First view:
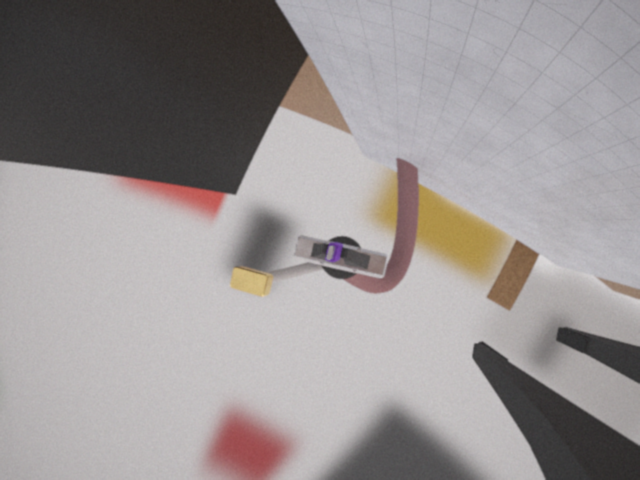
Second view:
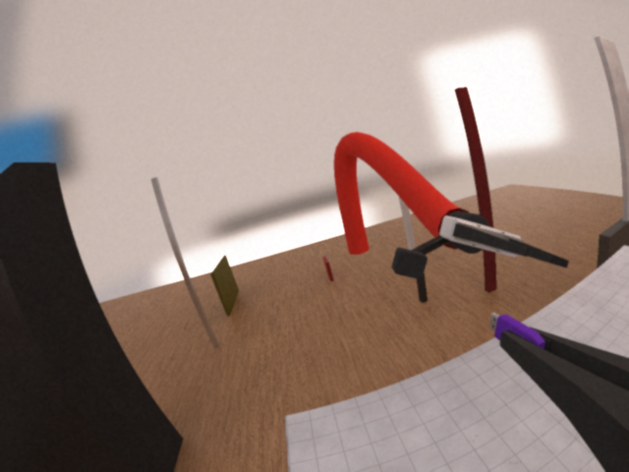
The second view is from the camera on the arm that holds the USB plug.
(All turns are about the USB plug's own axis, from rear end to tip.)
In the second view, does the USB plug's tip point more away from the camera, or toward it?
Away
